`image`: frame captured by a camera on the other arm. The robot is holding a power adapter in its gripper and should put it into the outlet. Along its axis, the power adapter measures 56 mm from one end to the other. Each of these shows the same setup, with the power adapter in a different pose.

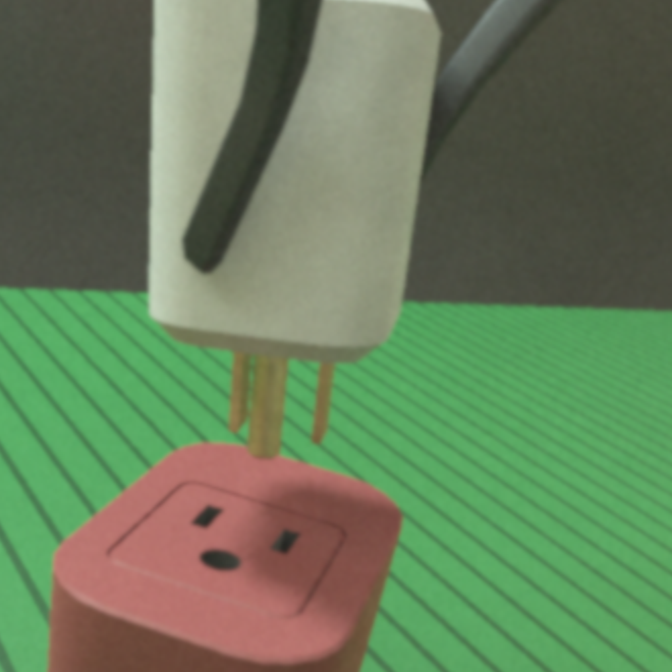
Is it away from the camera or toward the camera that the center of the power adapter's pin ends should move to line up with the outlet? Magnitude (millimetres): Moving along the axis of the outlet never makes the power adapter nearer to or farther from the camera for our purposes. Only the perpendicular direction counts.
9.7 mm toward
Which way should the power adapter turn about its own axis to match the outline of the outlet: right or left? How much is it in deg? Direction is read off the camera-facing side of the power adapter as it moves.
6 deg left
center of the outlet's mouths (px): (234, 542)

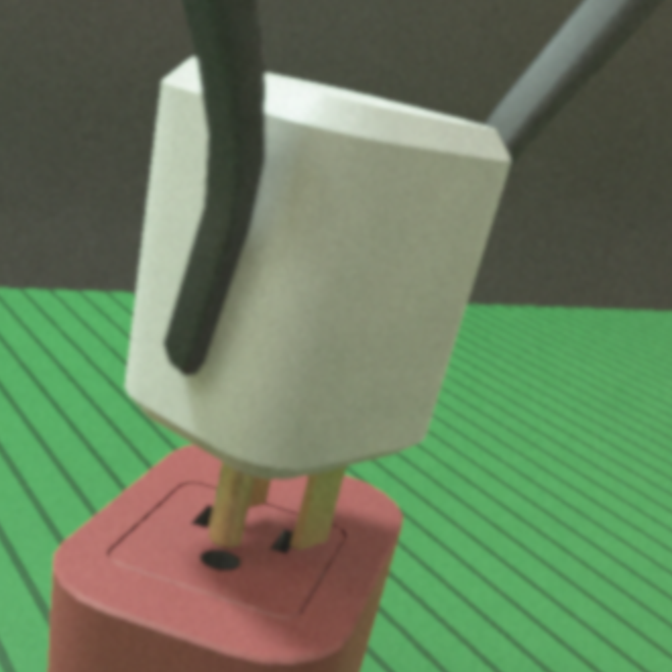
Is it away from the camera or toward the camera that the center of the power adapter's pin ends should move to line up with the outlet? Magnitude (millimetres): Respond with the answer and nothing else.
0.6 mm away
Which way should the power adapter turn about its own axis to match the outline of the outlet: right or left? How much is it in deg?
26 deg right
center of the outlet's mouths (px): (234, 542)

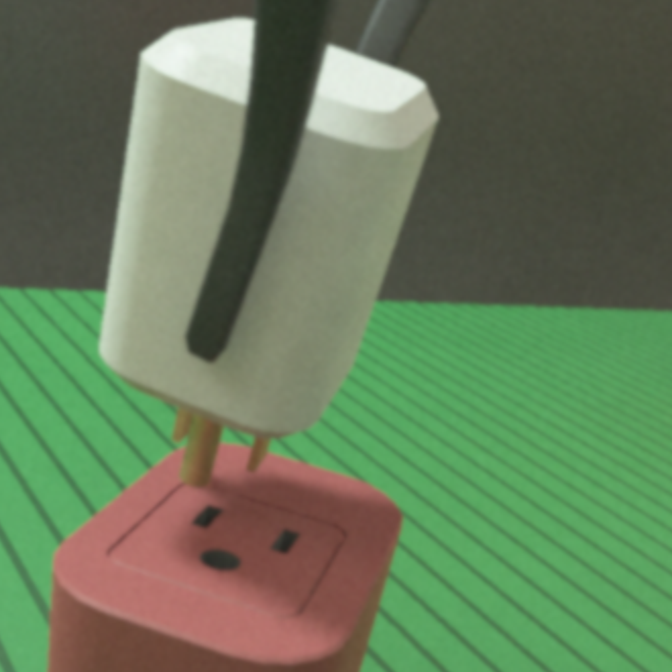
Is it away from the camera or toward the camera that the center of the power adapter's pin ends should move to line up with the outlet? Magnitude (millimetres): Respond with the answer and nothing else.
13.8 mm toward
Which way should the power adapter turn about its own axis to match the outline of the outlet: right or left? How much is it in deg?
2 deg left
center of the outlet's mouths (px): (234, 542)

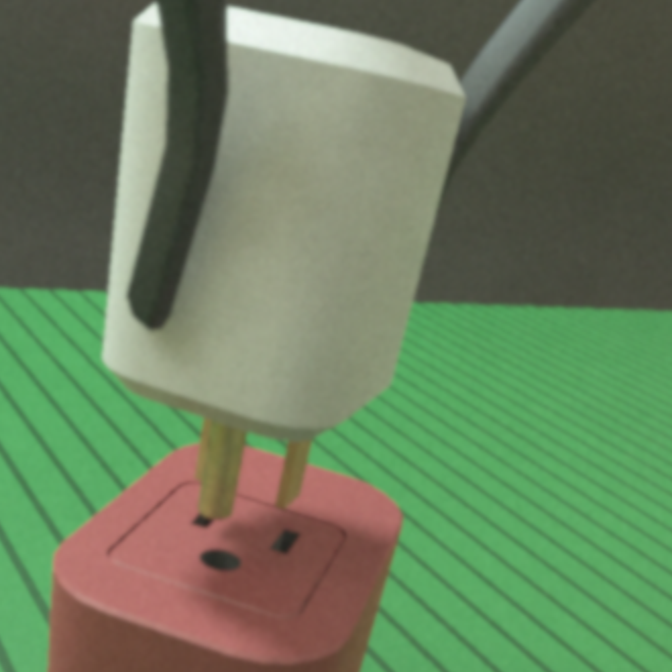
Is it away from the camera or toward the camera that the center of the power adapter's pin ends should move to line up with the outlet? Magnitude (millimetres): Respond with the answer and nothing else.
1.8 mm away
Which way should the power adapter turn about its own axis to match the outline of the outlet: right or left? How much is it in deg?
5 deg right
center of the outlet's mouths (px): (234, 542)
